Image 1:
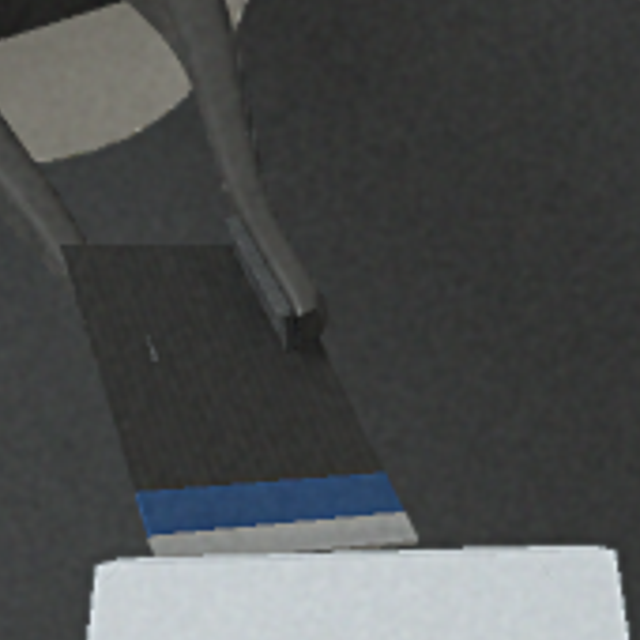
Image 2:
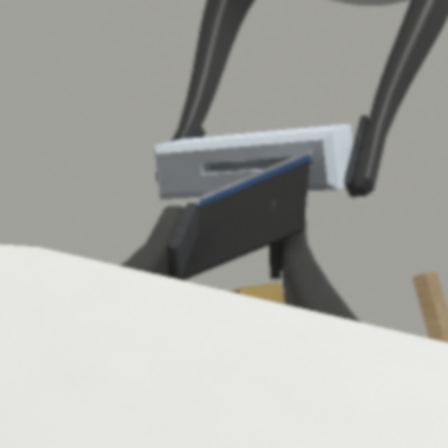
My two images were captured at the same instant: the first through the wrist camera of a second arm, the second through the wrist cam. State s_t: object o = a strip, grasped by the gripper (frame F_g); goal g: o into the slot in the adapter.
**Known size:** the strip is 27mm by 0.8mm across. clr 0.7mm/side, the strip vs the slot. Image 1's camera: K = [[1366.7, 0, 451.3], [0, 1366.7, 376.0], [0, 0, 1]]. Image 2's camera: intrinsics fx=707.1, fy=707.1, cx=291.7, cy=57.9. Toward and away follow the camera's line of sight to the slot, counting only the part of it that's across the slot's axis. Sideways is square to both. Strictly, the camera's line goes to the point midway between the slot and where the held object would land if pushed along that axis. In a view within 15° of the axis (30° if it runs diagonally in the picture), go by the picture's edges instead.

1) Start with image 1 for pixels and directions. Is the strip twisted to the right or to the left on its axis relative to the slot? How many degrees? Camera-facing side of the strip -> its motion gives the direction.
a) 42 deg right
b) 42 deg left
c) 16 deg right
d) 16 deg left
c
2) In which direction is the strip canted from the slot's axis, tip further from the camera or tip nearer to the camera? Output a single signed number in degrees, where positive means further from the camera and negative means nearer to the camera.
-9
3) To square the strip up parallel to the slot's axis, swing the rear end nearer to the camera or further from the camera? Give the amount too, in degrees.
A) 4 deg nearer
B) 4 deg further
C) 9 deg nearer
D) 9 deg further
C
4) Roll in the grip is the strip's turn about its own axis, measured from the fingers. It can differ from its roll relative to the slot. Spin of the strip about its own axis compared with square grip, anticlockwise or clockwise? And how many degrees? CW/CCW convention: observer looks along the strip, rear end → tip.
anticlockwise, 23 deg
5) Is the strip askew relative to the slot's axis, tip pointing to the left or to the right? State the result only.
right
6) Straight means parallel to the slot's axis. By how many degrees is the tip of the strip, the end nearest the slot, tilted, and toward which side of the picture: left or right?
17° to the right
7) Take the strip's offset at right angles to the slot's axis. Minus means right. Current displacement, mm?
1.8 mm
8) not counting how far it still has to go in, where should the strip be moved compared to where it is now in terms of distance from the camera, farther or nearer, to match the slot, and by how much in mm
nearer, 1.7 mm
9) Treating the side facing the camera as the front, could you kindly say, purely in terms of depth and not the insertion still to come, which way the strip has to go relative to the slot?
Toward the front
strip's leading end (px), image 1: (293, 555)
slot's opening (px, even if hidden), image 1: (312, 578)
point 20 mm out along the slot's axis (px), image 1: (312, 413)
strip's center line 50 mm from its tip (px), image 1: (175, 258)
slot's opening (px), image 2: (255, 165)
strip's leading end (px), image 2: (256, 174)
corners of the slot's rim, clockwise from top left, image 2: (202, 164), (311, 156), (312, 165), (202, 173)
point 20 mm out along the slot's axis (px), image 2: (215, 179)
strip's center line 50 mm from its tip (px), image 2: (226, 256)
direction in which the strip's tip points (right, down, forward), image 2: [0.05, -0.10, 0.99]
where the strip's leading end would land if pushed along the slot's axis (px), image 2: (263, 171)
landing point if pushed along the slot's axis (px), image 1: (293, 587)
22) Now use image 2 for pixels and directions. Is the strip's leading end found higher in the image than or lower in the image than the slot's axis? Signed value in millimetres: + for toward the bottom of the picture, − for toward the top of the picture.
2.0
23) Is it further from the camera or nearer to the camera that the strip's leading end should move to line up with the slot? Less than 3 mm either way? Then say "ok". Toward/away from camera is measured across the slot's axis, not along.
ok
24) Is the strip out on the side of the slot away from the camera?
No
